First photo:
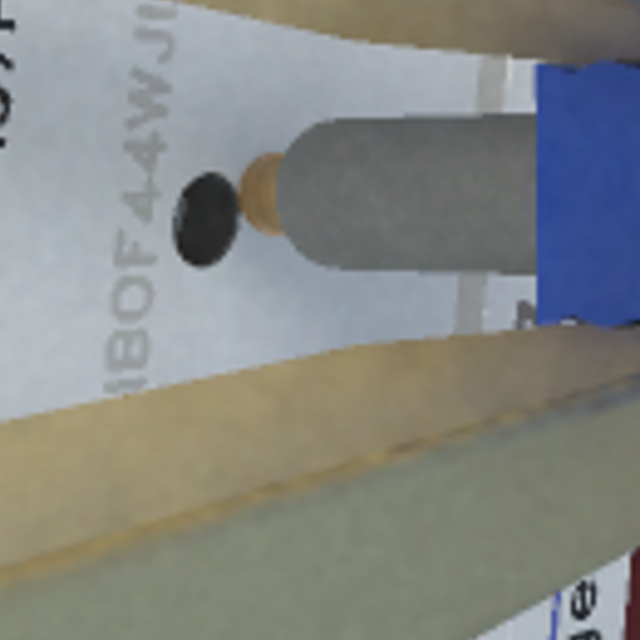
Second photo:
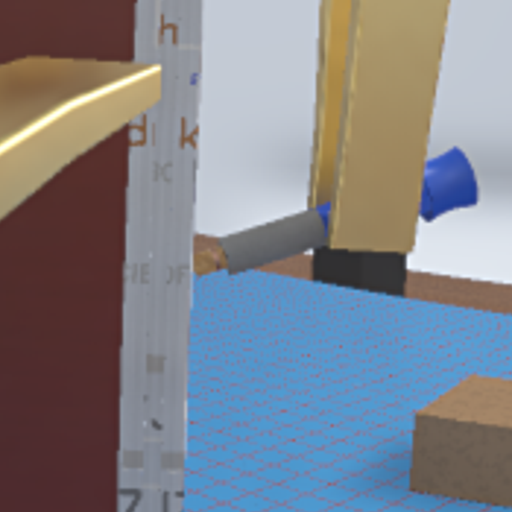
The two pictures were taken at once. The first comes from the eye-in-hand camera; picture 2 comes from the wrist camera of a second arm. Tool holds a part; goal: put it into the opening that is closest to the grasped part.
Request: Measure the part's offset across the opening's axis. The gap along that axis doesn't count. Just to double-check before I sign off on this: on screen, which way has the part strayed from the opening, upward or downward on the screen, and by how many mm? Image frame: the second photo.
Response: Downward, 3.4 mm

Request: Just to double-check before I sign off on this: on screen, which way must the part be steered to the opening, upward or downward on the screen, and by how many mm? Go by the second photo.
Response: Upward, 3.4 mm

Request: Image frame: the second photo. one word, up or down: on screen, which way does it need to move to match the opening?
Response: up

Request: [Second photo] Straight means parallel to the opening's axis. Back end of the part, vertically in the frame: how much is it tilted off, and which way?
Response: 19°, up

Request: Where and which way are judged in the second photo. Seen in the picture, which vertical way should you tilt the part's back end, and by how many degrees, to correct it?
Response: Down, 19°

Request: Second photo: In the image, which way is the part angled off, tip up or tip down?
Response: Tip down

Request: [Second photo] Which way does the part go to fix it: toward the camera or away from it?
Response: Toward the camera, 2.4 mm.

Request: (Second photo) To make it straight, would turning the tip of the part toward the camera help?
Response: No

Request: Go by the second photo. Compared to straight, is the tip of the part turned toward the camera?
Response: Yes

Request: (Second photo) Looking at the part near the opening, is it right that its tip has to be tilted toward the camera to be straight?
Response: No
